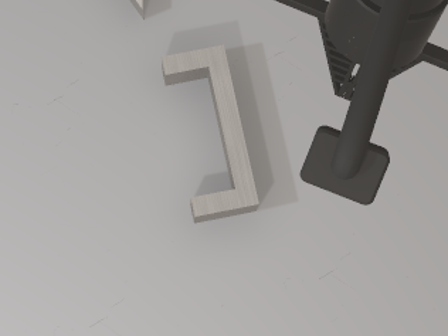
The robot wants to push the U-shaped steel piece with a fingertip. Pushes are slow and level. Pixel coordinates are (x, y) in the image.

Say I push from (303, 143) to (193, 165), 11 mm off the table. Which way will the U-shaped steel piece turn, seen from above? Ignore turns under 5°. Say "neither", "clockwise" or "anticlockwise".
clockwise
